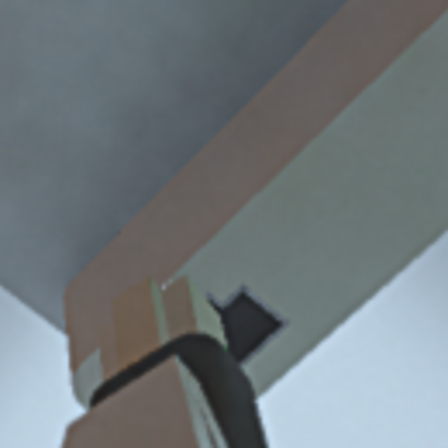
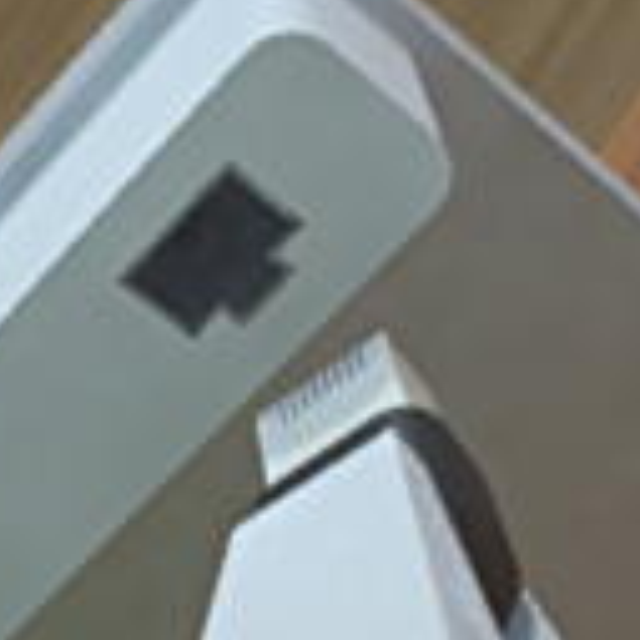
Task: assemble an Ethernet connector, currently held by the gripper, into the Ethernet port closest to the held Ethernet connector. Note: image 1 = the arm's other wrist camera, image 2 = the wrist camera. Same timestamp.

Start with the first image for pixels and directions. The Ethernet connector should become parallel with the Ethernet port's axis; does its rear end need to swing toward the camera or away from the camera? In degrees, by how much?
toward, 1.1°

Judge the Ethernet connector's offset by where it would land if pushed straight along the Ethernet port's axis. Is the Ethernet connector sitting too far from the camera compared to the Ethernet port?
No

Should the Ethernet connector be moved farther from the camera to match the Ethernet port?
Yes

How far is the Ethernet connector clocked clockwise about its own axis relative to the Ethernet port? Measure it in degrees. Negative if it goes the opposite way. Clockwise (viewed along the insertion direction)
11.9

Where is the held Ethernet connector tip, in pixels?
(157, 321)

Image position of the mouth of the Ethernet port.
(226, 340)

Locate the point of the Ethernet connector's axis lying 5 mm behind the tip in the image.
(161, 345)

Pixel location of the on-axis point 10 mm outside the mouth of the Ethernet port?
(239, 384)

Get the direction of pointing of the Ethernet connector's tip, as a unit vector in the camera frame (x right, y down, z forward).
[0.02, -0.58, 0.82]

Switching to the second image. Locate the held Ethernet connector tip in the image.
(342, 404)

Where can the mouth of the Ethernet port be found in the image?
(210, 252)

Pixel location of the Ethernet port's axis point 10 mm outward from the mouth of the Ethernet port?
(217, 309)

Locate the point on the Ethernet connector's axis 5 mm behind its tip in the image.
(351, 435)

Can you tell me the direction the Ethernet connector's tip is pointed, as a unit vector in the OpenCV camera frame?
[-0.02, -0.52, 0.85]

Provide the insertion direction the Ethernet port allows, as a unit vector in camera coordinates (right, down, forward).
[-0.01, -0.54, 0.84]

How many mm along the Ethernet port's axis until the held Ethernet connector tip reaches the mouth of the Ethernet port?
10 mm

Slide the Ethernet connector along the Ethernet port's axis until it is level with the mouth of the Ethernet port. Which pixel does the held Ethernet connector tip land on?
(329, 344)

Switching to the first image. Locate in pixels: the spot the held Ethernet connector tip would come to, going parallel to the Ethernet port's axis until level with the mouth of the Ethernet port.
(149, 280)

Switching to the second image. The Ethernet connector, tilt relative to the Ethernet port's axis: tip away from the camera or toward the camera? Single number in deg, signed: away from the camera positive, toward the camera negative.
1.2

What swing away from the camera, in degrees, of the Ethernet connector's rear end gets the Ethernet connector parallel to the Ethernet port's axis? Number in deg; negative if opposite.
1.2
